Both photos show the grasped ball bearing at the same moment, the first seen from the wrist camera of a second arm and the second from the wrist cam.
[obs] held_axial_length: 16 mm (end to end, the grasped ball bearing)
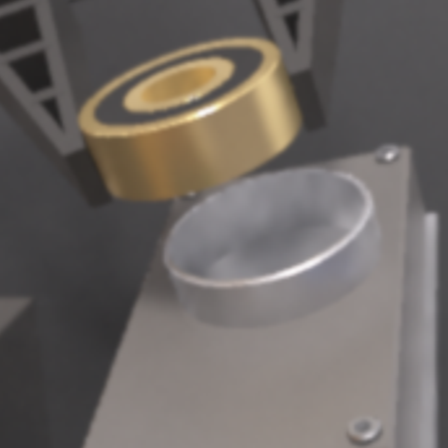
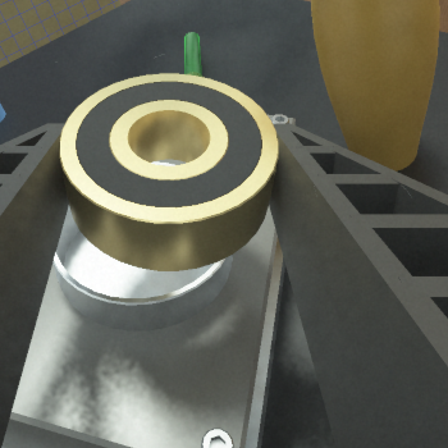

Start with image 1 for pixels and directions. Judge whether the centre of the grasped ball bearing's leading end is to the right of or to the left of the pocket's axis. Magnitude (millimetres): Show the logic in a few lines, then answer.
Leading end at (203, 148), pocket at (266, 222)
Gap along the axis ≈ 19.7 mm
Pushed straight in, it lands at (228, 222)
Its miss has a component of 35.1 px to the left
Scale that way ≈ 4.27 px/mm
Offset = 35.1 / 4.27 = 8.2 mm
Answer: left, 8.2 mm
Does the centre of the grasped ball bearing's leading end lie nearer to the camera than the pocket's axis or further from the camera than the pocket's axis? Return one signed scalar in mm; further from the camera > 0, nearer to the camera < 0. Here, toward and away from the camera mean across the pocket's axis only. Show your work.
Image 1: leading end at (203, 148), pocket at (266, 222)
Image 2: leading end at (168, 185), pocket at (141, 222)
Let g be the gap along the axis, d the offset away from image 1's camera, and s the offset to the right in image 1
s ≈ -8.2 mm
In image 1 it looks 20.3 mm out along the axis: 0.89 g + 0.46 d + 0.01 s = 20.3
In image 2 it looks 7.7 mm out along the axis: 0.66 g - 0.74 d + 0.08 s = 7.7
Solving: g = 19.7 mm, d = 6.3 mm
Answer: 6.3
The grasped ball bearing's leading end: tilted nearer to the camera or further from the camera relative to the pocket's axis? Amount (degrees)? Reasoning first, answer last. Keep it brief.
If it were straight, the grasped ball bearing would be seen about 67° from end-on
It's seen about 70° from end-on
Its back end leans 70 - 67 = 3° further from the camera, so its leading end points nearer to the camera
Answer: nearer, 3 degrees
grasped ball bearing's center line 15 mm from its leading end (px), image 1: (179, 87)
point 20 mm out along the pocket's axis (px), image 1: (241, 146)
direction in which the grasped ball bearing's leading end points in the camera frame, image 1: [0.28, 0.80, 0.54]
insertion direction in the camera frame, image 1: [0.23, 0.78, 0.58]
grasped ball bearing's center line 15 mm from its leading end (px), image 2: (168, 138)
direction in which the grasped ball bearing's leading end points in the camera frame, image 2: [0.00, 0.72, 0.69]
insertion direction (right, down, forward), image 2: [0.04, 0.75, 0.66]
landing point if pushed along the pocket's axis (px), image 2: (171, 239)
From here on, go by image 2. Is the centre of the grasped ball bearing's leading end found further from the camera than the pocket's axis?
no
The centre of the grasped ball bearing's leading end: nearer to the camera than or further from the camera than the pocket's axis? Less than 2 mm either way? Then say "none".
nearer
